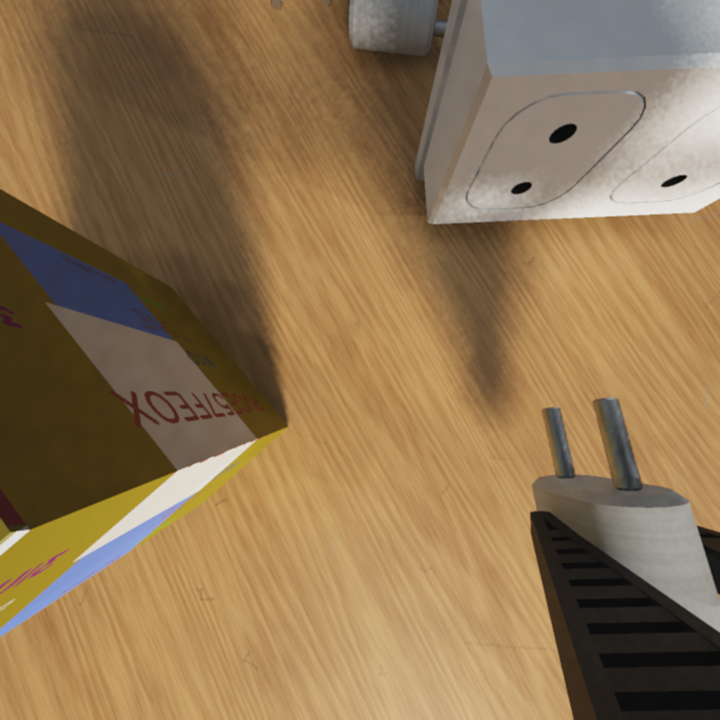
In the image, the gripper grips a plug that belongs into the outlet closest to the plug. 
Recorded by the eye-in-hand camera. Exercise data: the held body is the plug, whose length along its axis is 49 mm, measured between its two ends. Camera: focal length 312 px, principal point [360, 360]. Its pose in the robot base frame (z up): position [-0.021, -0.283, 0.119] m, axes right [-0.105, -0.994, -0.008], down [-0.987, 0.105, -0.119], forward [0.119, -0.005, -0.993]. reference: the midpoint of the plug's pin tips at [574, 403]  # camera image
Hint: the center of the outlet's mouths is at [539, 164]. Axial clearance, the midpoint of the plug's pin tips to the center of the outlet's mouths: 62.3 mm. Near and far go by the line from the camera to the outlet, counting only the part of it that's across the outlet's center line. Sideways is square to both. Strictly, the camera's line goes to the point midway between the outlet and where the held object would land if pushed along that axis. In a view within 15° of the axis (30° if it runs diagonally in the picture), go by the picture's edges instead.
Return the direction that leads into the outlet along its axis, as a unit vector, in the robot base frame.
[1.00, -0.06, 0.00]
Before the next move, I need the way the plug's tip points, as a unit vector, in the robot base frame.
[0.99, -0.03, -0.13]
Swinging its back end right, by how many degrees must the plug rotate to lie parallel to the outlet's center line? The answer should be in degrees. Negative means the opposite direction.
-5
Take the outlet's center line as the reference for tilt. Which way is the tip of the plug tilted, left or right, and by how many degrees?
Left, 5 degrees
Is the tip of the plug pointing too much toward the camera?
No
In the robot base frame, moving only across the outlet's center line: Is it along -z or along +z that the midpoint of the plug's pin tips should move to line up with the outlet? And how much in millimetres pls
-z, 2.1 mm
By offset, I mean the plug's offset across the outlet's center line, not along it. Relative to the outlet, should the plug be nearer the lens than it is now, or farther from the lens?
Farther
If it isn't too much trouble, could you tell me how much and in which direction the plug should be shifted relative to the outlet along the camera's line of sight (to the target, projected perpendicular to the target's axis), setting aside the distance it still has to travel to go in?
1.8 mm away from the camera
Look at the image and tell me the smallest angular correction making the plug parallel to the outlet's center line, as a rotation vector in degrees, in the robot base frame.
[0, -7, -2]
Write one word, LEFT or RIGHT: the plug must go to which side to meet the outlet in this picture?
LEFT
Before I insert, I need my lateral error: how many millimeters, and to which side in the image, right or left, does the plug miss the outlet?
1.0 mm, right
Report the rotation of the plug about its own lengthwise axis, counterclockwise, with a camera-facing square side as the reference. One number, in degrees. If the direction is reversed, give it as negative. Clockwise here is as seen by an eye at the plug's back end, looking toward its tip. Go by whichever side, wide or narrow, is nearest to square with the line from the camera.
-34
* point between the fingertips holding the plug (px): [586, 521]
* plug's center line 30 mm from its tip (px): [608, 547]
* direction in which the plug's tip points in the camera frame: [-0.07, -0.97, 0.25]
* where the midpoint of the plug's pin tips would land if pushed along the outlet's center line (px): [543, 158]
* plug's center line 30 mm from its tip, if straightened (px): [591, 540]
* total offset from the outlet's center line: 2.1 mm
